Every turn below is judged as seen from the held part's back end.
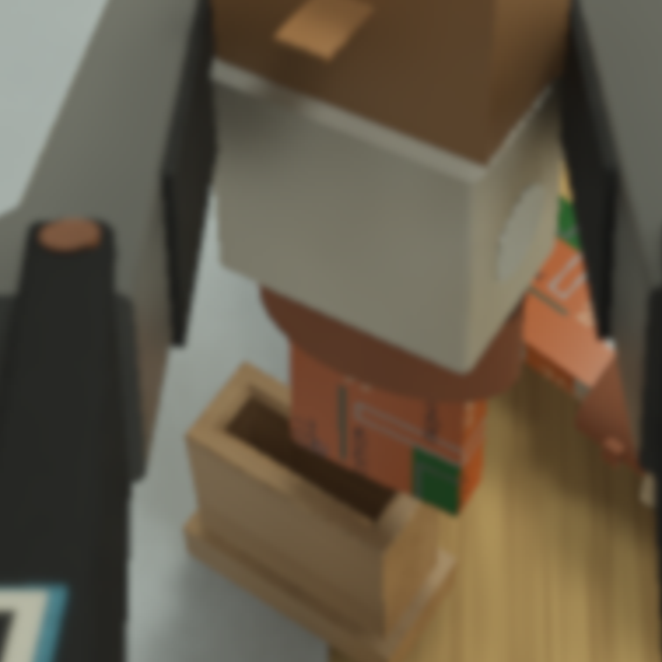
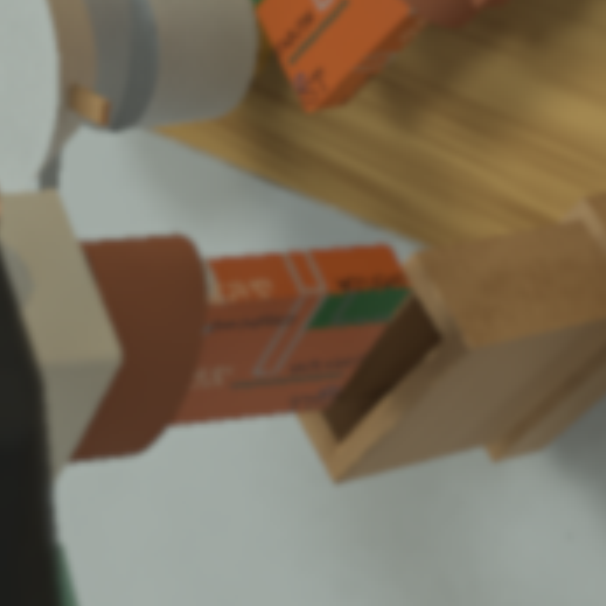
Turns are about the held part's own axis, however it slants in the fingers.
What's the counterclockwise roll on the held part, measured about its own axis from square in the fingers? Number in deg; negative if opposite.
-30
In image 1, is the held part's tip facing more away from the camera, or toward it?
away
